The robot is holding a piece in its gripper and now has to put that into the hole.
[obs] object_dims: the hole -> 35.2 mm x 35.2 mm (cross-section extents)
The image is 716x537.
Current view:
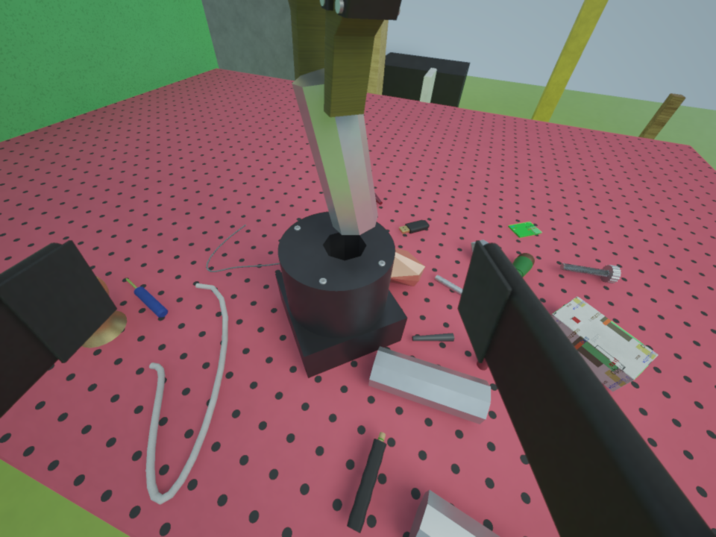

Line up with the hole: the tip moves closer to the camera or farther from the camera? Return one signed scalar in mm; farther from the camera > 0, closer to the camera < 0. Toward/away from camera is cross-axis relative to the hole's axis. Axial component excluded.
-2
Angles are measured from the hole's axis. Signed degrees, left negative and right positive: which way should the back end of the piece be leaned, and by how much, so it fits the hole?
+12°
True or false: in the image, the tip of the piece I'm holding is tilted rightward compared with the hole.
True
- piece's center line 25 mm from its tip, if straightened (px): [356, 193]
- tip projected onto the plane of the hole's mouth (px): [354, 244]
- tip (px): [355, 220]
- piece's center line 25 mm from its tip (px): [349, 194]
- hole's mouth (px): [344, 245]
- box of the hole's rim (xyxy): [323, 231, 365, 259]
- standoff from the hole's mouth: 25 mm
